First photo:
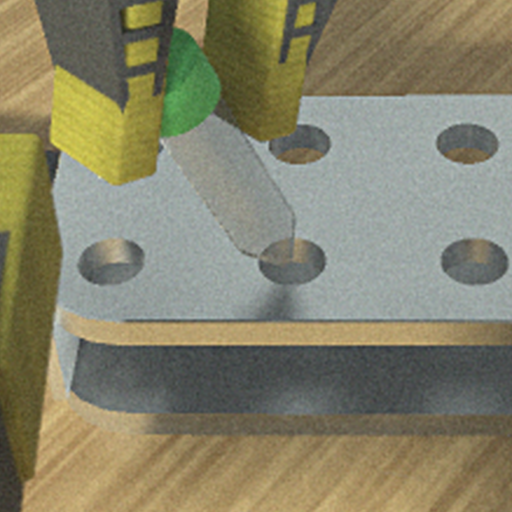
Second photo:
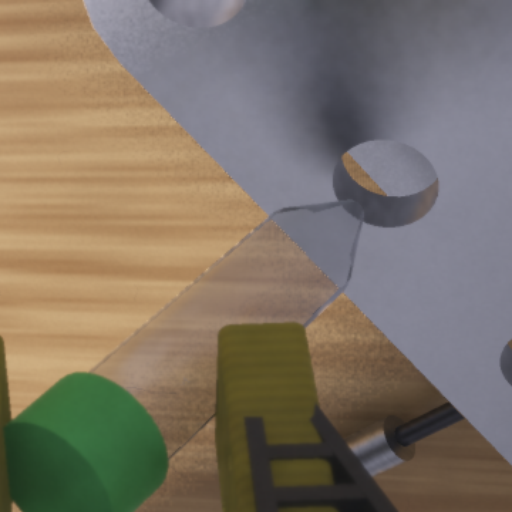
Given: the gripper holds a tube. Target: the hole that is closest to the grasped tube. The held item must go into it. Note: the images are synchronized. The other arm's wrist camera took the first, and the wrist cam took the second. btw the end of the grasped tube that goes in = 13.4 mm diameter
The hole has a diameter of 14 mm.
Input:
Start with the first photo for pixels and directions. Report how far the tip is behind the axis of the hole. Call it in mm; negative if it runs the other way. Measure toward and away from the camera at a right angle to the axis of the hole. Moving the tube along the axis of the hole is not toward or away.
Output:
-3.7

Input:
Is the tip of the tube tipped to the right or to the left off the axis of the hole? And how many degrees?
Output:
18 deg right

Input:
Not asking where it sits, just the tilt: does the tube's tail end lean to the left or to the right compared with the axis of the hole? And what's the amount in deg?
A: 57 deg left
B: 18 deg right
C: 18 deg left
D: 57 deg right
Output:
C

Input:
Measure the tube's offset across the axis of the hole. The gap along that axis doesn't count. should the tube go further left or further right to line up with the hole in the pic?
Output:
further right

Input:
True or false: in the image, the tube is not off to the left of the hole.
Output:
False

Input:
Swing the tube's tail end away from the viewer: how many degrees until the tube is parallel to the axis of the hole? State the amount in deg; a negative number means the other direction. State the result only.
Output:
11
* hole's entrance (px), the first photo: (292, 261)
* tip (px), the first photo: (285, 259)
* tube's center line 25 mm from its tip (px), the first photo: (239, 190)
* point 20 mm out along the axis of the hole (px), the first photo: (287, 188)
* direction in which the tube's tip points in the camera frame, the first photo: [0.33, 0.53, 0.78]
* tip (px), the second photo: (352, 211)
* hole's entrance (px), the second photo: (385, 184)
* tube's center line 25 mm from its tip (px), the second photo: (250, 305)
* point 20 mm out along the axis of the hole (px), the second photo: (361, 280)
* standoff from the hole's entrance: 4.2 mm
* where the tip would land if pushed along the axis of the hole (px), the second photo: (357, 192)
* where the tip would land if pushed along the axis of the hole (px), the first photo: (286, 274)
